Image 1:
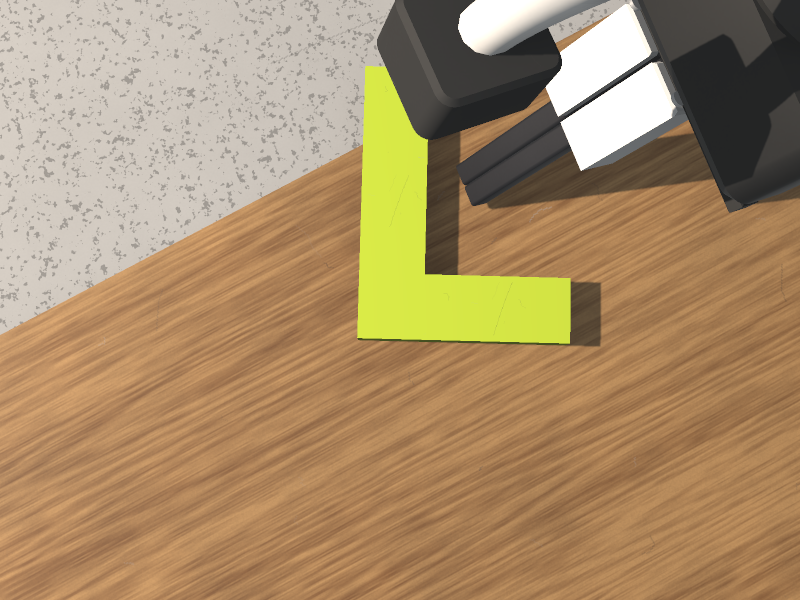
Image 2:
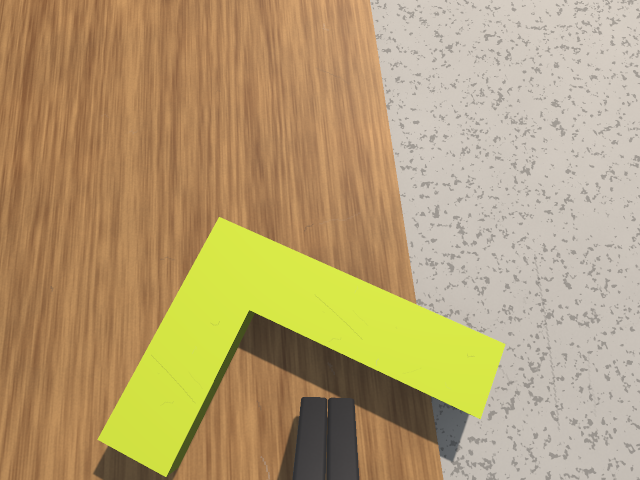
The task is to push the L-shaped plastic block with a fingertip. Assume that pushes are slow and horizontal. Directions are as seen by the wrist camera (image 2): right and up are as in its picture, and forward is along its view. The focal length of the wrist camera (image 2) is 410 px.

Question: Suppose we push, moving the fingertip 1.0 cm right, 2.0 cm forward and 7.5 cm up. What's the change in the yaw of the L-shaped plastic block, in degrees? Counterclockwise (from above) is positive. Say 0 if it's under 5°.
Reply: 43
